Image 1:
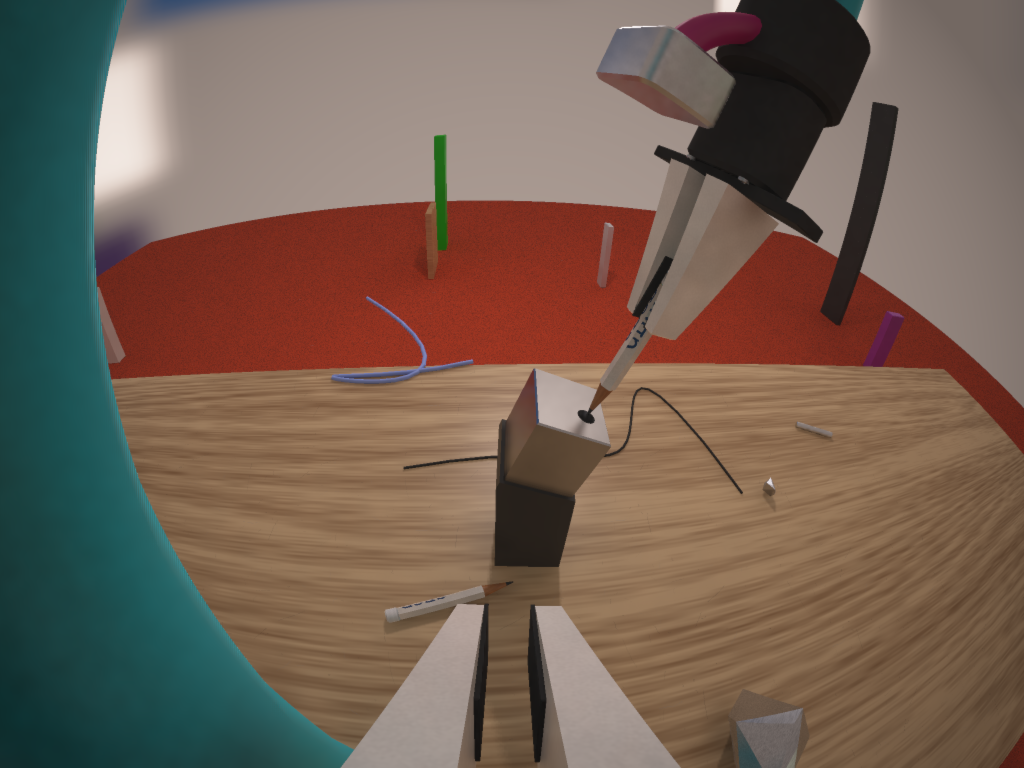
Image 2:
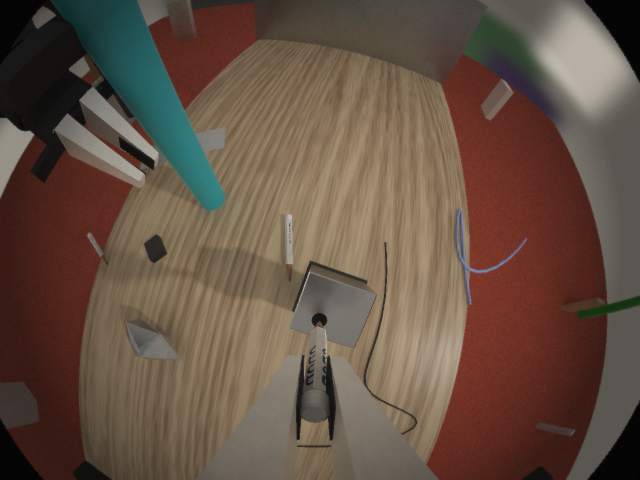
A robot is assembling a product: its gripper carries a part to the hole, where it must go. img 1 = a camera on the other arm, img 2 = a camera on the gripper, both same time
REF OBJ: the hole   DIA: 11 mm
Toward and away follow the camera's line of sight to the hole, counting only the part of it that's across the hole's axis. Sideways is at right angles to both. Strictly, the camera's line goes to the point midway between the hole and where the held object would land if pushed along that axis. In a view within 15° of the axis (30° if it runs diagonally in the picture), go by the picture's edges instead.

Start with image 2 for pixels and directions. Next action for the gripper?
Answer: It's lined up and straight, so guide it straight in.
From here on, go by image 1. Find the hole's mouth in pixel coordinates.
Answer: (586, 416)
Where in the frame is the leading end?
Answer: (587, 415)
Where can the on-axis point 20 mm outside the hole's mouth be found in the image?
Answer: (603, 390)
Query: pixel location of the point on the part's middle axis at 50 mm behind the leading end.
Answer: (633, 344)
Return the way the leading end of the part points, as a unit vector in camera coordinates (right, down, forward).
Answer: [-0.37, 0.72, 0.58]
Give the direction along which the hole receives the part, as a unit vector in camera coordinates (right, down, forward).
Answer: [-0.37, 0.74, 0.57]
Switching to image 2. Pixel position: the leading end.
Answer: (319, 320)
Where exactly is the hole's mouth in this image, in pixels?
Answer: (319, 320)
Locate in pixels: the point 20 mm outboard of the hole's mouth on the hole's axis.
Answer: (319, 331)
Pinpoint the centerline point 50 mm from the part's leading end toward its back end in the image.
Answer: (317, 355)
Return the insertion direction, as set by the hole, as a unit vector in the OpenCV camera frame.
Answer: [0.02, 0.00, 1.00]
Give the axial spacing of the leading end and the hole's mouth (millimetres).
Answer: 1.0 mm
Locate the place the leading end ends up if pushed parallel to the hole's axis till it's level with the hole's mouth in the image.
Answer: (319, 320)
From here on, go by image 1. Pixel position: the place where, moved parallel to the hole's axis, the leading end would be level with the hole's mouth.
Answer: (586, 416)
